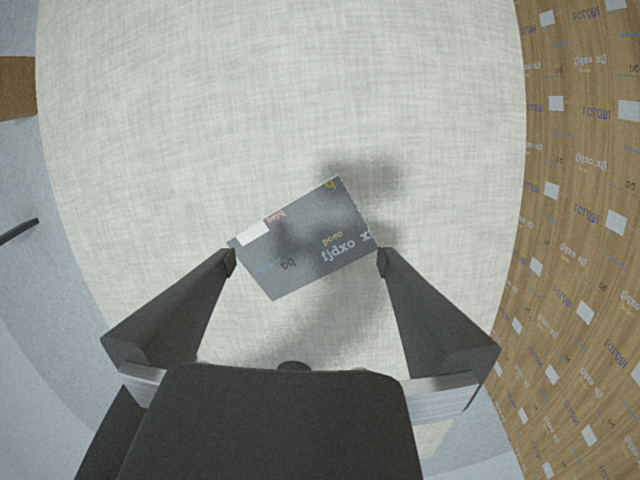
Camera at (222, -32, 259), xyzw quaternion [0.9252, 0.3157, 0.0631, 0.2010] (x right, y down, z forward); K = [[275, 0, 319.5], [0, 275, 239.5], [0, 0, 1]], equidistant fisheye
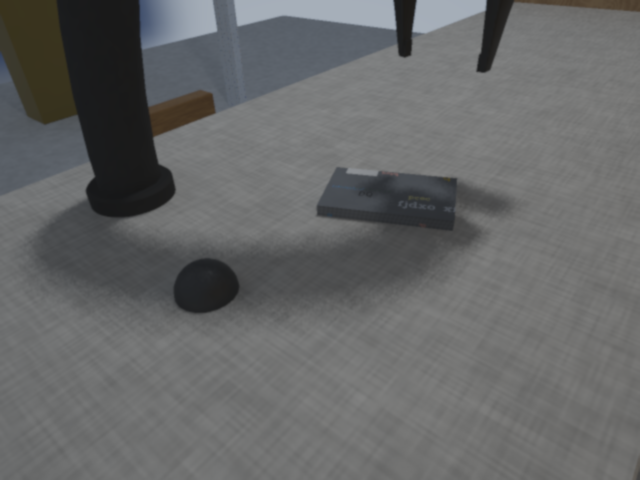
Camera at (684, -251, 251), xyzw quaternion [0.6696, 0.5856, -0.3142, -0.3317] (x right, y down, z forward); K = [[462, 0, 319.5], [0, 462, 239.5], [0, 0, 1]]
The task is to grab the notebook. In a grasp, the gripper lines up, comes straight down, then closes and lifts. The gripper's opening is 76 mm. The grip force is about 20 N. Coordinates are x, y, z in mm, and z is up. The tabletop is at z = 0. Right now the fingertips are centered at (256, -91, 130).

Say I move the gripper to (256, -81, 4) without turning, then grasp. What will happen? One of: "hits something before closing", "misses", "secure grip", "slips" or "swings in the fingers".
slips

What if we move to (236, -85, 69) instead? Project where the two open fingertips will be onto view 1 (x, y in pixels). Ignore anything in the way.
(241, 196) and (346, 194)

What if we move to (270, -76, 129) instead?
(273, 249) and (414, 248)

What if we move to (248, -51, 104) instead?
(273, 179) and (404, 179)

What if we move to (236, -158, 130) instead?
(169, 308) and (277, 314)

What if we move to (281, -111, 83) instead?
(270, 263) and (373, 262)

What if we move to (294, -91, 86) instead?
(299, 256) and (403, 255)

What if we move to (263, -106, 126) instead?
(236, 276) and (367, 276)

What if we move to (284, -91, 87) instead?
(287, 249) and (395, 248)
